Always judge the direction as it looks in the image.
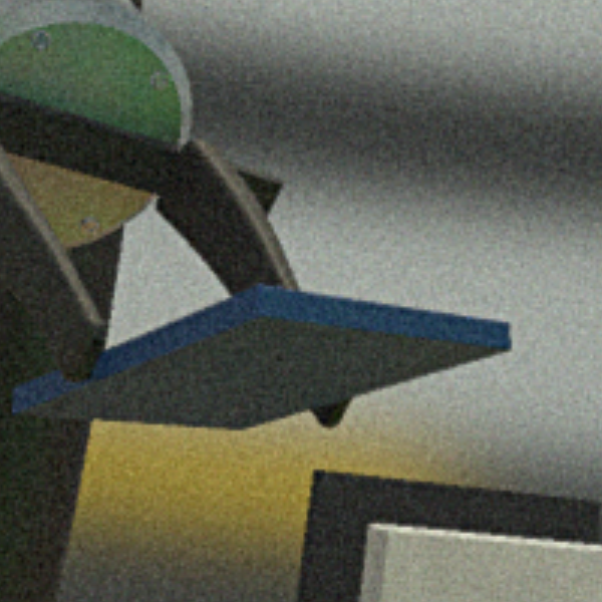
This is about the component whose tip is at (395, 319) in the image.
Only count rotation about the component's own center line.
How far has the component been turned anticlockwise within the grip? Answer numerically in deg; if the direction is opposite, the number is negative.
5
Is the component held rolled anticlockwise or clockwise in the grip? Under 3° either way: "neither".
anticlockwise
